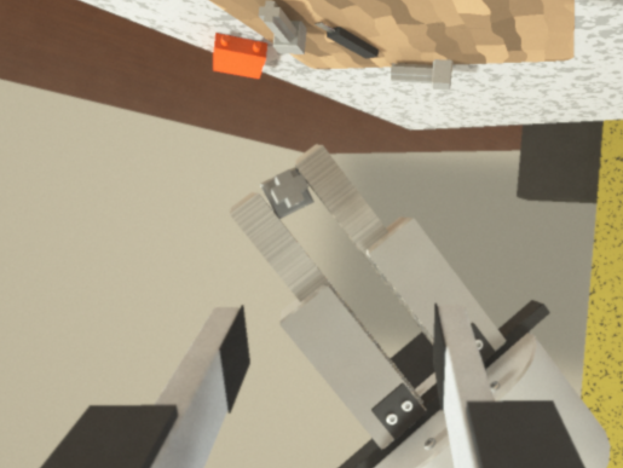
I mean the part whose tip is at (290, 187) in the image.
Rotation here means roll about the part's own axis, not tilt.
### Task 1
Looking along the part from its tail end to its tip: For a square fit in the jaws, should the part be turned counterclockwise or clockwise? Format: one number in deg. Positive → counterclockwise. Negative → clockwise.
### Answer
-11
